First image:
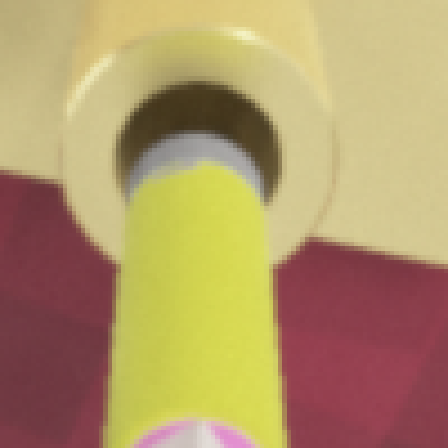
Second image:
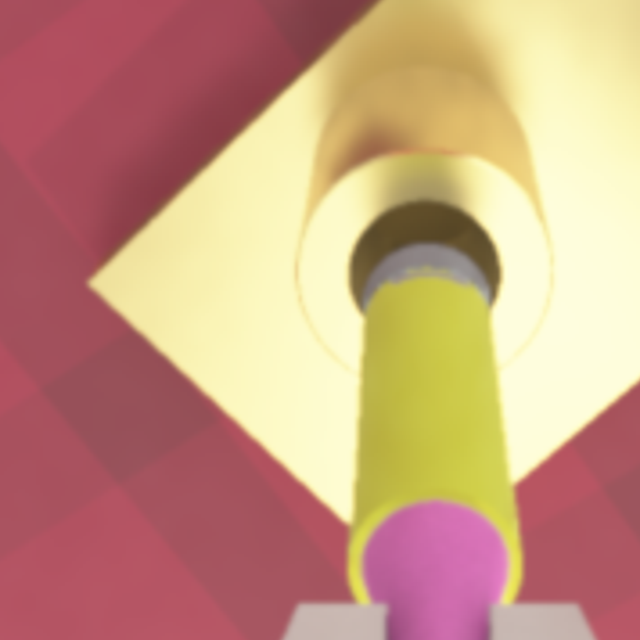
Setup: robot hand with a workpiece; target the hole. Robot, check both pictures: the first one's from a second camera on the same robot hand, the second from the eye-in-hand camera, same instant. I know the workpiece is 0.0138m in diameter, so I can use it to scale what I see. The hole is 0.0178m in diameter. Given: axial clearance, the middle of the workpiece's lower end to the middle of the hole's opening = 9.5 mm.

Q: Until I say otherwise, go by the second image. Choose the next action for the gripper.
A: It's lined up and straight, so push it straight in.
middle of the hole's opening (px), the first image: (198, 162)
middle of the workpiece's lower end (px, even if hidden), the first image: (194, 195)
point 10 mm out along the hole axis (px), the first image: (198, 196)
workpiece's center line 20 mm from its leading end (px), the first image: (194, 273)
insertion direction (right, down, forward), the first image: [0.00, -0.41, 0.91]
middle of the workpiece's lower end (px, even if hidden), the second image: (426, 301)
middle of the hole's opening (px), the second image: (424, 275)
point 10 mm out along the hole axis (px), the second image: (425, 306)
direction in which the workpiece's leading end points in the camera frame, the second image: [0.00, -0.41, 0.91]
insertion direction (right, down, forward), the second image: [0.00, -0.41, 0.91]
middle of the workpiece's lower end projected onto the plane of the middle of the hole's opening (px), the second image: (426, 272)
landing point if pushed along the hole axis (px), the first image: (194, 162)
